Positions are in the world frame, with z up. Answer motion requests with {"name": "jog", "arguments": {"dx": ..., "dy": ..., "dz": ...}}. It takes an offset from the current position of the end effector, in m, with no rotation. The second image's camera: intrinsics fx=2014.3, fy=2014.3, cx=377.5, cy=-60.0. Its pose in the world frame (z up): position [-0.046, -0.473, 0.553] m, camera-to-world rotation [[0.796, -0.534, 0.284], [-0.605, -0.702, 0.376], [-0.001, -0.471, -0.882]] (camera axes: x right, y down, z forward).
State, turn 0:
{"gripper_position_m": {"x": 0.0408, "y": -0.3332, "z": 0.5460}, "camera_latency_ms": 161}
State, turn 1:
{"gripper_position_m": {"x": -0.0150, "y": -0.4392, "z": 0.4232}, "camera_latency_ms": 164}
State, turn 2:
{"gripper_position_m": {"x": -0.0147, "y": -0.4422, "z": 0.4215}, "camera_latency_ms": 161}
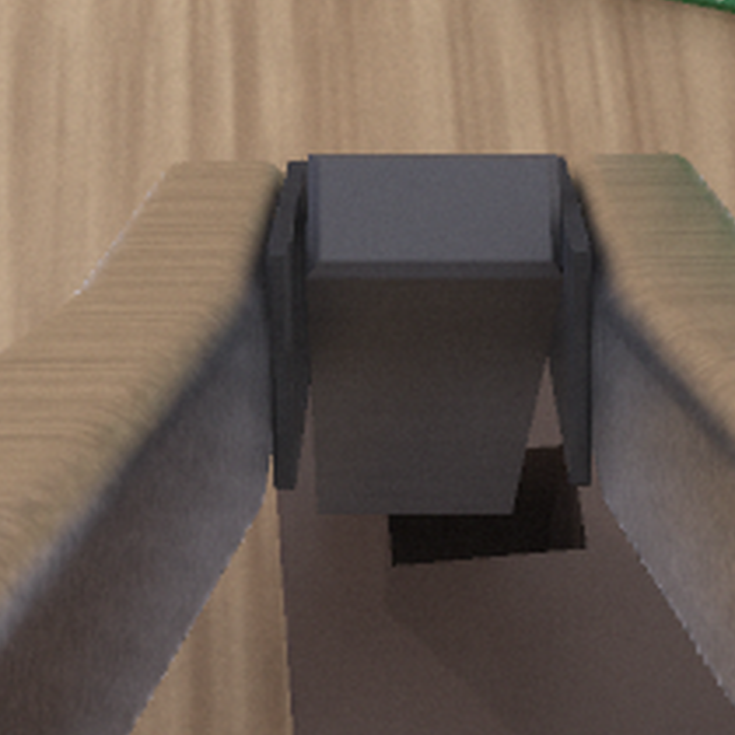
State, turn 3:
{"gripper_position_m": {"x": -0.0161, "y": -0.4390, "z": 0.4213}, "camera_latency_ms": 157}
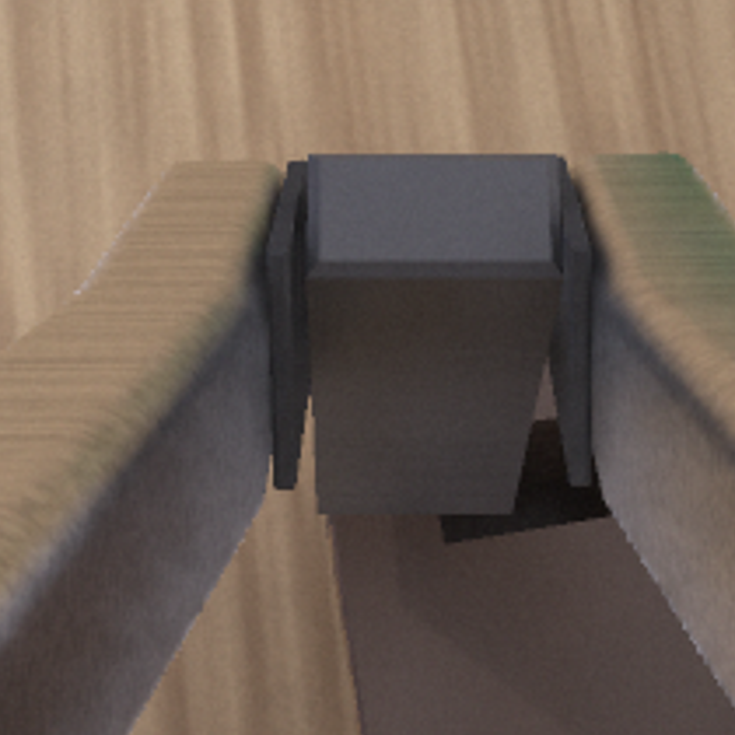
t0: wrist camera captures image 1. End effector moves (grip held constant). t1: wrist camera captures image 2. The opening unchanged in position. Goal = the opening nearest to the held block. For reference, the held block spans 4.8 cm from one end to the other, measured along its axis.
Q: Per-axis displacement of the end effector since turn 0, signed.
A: {"x": -0.0569, "y": -0.1058, "z": -0.1247}
